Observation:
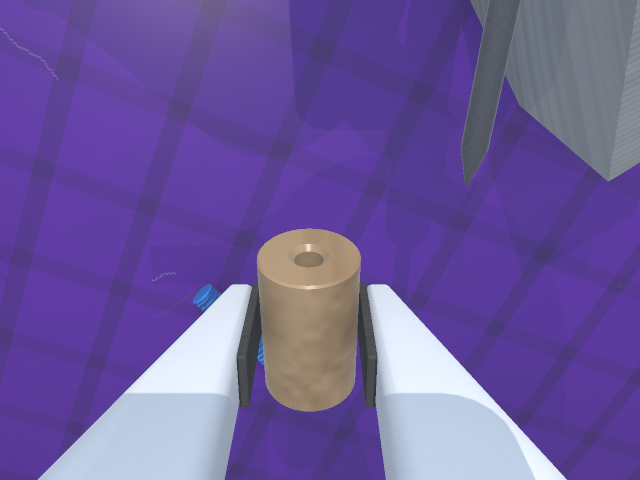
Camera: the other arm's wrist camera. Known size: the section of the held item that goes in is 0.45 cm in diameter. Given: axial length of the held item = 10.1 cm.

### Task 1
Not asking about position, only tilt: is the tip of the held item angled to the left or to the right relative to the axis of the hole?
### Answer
left

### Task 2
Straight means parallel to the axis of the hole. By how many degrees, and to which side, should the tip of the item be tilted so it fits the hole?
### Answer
3° to the right

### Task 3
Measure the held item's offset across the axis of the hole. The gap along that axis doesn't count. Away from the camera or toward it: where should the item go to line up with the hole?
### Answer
Toward it

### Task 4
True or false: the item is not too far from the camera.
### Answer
False

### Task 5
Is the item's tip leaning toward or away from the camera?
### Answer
It's leaning toward the camera.

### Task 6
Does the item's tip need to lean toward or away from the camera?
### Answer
It needs to lean away from the camera.

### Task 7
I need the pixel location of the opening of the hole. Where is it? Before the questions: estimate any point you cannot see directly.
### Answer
(308,255)

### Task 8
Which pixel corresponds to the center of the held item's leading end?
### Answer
(466,184)

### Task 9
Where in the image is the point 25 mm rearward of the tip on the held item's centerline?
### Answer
(497,36)

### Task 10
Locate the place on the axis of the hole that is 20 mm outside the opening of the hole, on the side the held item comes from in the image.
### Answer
(307,148)

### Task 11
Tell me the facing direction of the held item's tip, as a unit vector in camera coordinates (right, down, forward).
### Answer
[-0.05, 0.85, 0.53]

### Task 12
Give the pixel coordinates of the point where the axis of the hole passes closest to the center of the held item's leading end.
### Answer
(308,206)

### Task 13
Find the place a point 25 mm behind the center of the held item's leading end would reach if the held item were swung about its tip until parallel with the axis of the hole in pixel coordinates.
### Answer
(490,37)

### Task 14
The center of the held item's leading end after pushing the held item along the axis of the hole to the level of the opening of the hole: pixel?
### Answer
(459,231)

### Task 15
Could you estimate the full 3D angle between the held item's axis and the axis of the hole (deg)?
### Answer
3°

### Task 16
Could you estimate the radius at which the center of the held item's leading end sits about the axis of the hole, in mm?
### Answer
28.6 mm
